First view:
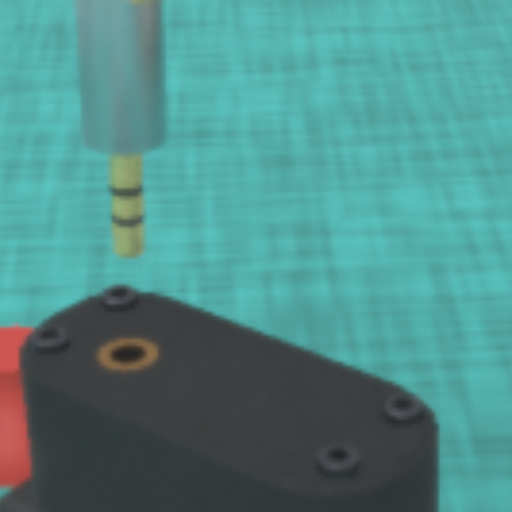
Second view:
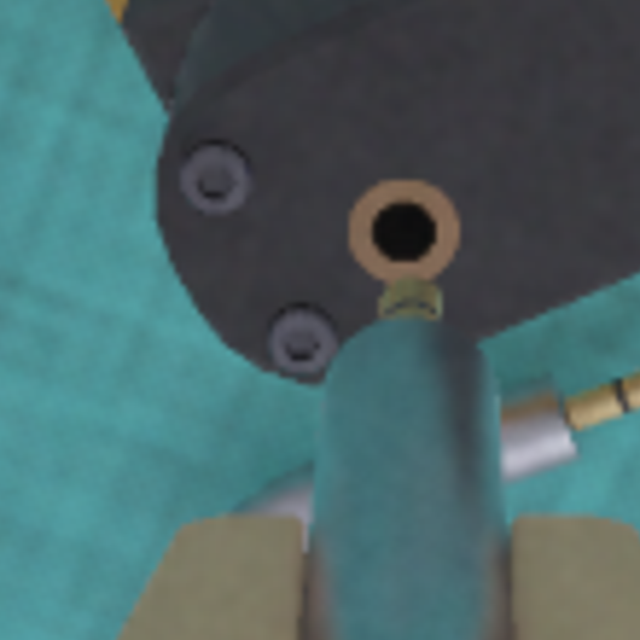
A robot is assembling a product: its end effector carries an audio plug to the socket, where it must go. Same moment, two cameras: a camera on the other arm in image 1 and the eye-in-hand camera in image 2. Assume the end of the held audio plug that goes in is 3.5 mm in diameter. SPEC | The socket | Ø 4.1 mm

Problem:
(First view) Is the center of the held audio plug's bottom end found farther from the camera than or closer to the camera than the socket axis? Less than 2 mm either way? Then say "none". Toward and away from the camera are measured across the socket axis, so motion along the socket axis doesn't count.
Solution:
none
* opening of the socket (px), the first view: (128, 354)
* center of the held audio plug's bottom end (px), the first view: (129, 253)
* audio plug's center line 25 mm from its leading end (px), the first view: (121, 41)
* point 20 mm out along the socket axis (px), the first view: (115, 197)
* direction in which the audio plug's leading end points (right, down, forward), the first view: [-0.01, 0.90, 0.44]
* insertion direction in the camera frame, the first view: [0.01, 0.89, 0.46]
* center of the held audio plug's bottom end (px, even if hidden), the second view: (411, 302)
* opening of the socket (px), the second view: (403, 231)
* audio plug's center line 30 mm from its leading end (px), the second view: (408, 537)
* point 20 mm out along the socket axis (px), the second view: (402, 367)
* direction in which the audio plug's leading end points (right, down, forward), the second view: [0.01, -0.48, 0.88]
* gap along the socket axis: 13.0 mm
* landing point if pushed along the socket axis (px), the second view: (412, 218)
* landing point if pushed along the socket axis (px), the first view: (137, 354)
